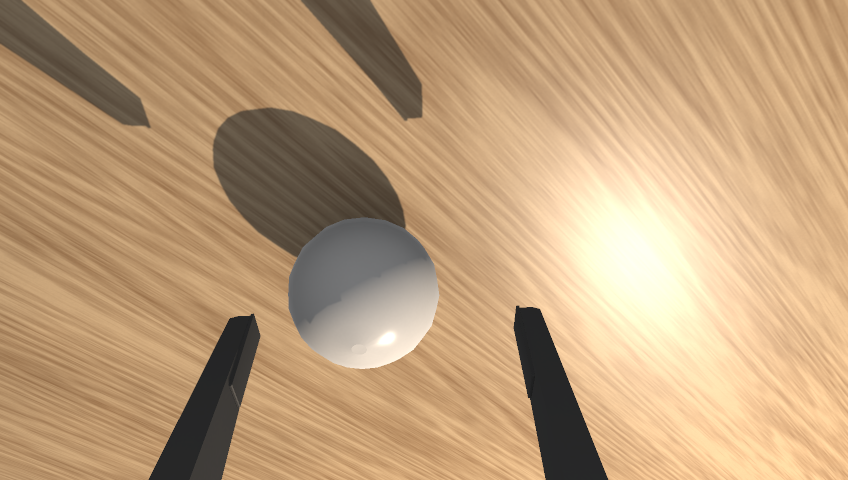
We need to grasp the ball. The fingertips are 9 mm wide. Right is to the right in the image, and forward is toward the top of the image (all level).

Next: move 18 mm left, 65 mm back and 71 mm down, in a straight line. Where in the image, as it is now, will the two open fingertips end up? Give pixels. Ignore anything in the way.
[280, 309] and [436, 304]

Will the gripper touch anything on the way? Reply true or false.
true

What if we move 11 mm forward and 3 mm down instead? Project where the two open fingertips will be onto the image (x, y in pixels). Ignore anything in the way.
[252, 287] and [517, 279]

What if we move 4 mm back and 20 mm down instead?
[272, 284] and [502, 277]

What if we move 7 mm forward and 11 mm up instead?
[242, 338] and [524, 329]

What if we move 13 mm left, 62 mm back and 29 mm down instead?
[270, 380] and [453, 375]

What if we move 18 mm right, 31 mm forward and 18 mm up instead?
[296, 286] and [626, 276]

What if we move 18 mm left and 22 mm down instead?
[215, 272] and [446, 265]
